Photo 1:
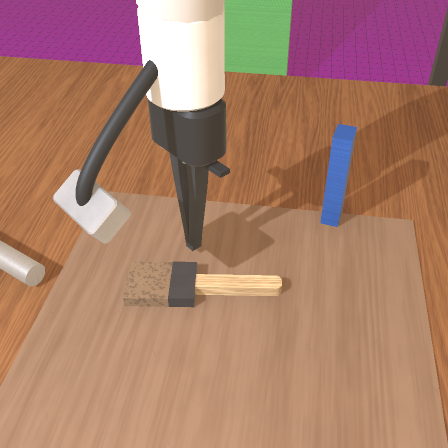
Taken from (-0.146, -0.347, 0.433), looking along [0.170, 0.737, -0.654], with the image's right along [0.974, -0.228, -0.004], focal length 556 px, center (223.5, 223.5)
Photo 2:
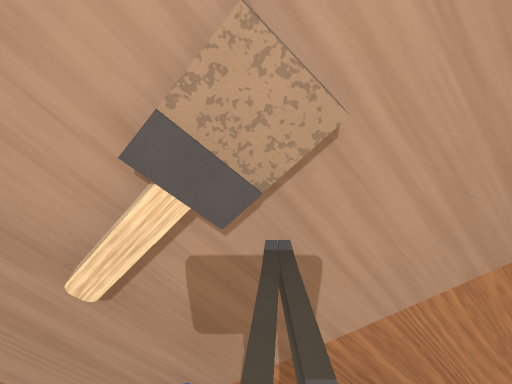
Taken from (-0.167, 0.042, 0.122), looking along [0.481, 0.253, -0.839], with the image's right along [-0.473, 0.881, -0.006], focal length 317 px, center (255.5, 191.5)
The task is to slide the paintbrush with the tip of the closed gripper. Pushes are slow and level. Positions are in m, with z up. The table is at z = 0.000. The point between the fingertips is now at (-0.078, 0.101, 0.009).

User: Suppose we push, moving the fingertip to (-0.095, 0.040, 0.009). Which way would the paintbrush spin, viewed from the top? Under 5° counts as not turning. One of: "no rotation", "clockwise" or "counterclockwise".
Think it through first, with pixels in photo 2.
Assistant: The push goes from (277, 249) to (169, 168).
In photo 2, it goes mostly left.
The center of mass is at (187, 177).
The push's line passes through the center of mass.
Pushing left, through the center of mass, slides it with almost no turn.
Answer: no rotation

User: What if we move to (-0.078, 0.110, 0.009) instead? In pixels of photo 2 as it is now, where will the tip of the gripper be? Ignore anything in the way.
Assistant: (293, 256)

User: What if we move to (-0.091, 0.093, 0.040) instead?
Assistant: (281, 275)

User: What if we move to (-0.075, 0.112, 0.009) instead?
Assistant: (293, 260)

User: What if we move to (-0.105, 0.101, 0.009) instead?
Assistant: (308, 210)

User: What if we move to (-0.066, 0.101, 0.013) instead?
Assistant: (265, 271)
